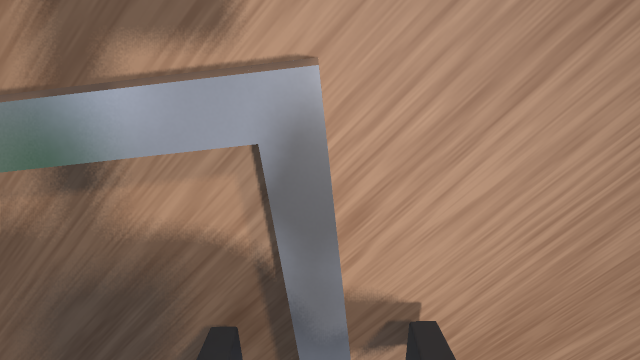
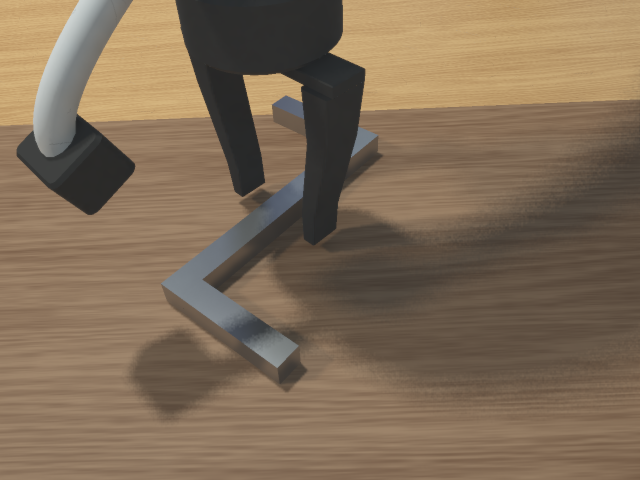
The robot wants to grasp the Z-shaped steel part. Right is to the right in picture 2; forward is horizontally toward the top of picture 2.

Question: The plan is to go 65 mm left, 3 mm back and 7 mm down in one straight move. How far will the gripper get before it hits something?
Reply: About 24 mm
